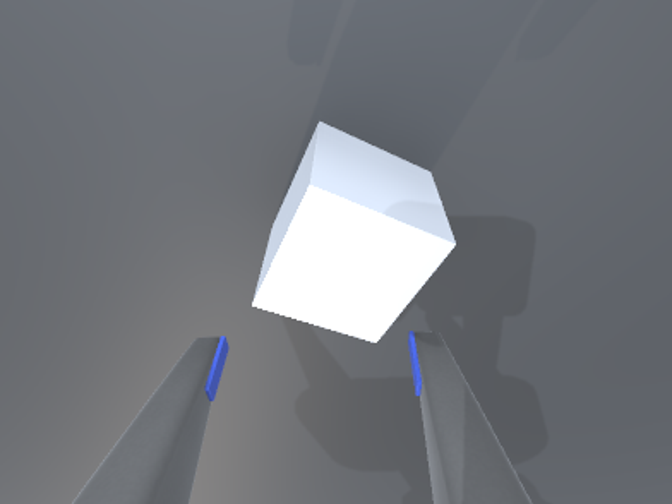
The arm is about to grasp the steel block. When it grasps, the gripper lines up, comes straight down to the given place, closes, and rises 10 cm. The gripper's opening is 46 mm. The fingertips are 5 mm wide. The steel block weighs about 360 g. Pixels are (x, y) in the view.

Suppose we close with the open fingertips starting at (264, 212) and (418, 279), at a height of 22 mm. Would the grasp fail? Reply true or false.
false
